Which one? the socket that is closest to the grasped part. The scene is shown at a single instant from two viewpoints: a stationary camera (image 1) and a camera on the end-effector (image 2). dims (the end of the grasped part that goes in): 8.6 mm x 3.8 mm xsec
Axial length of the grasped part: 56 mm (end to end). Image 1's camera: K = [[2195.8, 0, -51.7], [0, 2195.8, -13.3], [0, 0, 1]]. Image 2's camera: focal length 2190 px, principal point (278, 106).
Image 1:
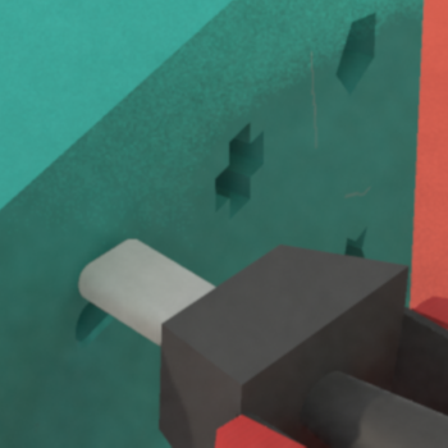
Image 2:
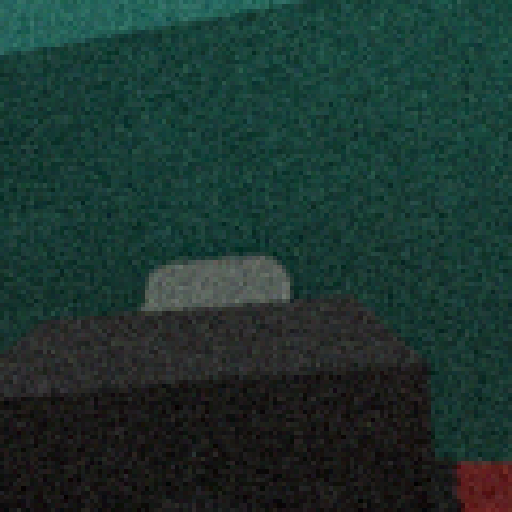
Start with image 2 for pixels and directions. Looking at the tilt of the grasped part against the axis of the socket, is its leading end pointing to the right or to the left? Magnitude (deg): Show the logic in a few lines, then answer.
Leading end at (217, 286)
20 mm back along its center line: (207, 462)
If it were straight, that would be at (279, 441)
The difference has a component of 74.3 px to the left
At about 19.16 px/mm, that's 74.3 / 19.16 = 3.9 mm
Its tail end leans asin(3.9 / 20) = 11° that way, so its leading end points to the right
Answer: 11 degrees right
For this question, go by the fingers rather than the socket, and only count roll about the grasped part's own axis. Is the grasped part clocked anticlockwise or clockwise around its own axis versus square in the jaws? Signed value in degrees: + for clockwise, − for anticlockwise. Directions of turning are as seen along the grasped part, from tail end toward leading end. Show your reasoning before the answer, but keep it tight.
Across its leading end, its midline runs from (151, 292) to (284, 281)
Square in the fingers, that would run from (150, 286) to (284, 286)
So it's rolled about 5° anticlockwise
Answer: -5
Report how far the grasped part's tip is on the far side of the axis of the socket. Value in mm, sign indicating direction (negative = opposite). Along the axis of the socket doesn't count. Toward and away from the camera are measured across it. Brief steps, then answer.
Image 2: leading end at (217, 286), socket at (230, 366)
Image 1: leading end at (107, 266), socket at (102, 309)
Let g be the gap along the axis, d the offset away from image 2's camera, and s the offset to the right in image 2
s ≈ 1.0 mm
In image 2 it looks -4.8 mm out along the axis: 0.47 g + 0.88 d - 0.01 s = -4.8
In image 1 it looks -1.1 mm out along the axis: 0.9 g + 0.37 d + 0.24 s = -1.1
Solving: g = 1.0 mm, d = -6.0 mm
Answer: -6.0
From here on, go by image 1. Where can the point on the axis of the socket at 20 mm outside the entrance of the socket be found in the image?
(277, 379)
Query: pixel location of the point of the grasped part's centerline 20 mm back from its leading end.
(262, 362)
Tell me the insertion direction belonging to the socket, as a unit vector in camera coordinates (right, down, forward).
[-0.80, -0.26, 0.54]
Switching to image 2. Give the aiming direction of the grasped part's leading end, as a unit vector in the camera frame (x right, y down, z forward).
[0.00, -0.39, 0.92]
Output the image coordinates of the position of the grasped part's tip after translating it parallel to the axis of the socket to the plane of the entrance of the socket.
(215, 280)
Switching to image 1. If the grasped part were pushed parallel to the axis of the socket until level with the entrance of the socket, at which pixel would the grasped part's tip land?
(99, 263)
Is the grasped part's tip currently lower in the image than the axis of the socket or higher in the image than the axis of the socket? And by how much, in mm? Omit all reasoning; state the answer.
4.1 mm higher
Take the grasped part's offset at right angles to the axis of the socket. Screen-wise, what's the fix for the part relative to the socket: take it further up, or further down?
Take it further down on the screen.
